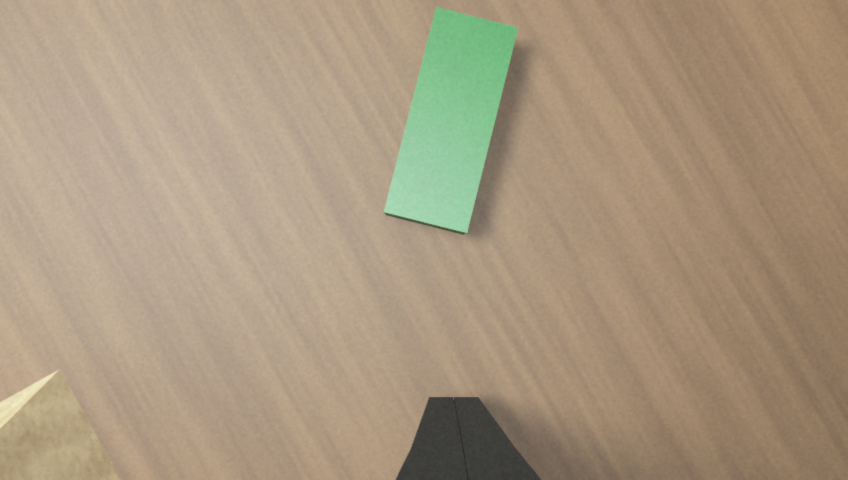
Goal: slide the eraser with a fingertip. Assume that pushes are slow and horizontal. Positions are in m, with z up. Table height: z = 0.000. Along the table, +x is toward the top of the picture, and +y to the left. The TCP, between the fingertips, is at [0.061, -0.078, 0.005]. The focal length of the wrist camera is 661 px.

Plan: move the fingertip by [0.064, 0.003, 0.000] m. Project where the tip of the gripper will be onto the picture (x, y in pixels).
[442, 168]

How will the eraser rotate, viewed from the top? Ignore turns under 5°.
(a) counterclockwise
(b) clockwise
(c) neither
c

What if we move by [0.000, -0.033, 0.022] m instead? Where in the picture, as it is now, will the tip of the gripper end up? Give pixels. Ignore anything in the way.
[599, 431]

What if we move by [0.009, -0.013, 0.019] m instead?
[511, 391]
